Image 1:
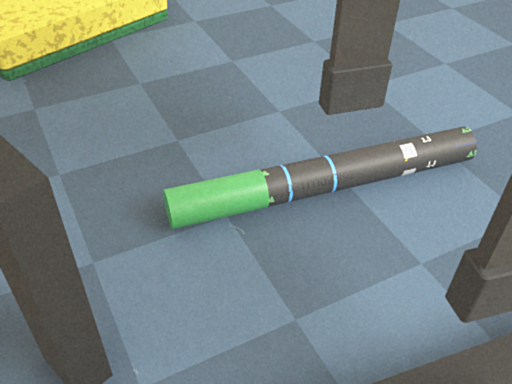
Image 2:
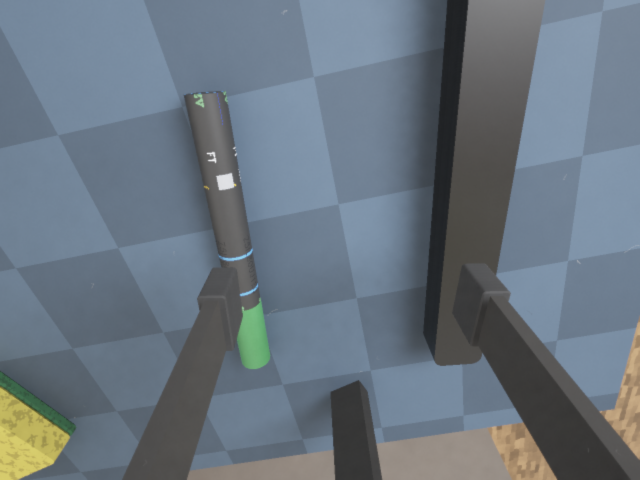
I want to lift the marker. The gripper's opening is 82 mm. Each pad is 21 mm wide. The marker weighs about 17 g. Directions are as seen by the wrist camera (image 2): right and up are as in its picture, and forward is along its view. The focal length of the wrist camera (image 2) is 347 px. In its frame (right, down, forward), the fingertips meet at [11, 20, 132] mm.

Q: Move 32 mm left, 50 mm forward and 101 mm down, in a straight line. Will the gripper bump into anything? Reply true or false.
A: true

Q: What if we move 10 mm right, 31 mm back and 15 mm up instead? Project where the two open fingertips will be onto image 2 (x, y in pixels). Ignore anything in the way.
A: [250, 257] and [532, 253]

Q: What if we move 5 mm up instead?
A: [240, 279] and [456, 275]

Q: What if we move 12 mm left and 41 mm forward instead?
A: [235, 280] and [400, 278]
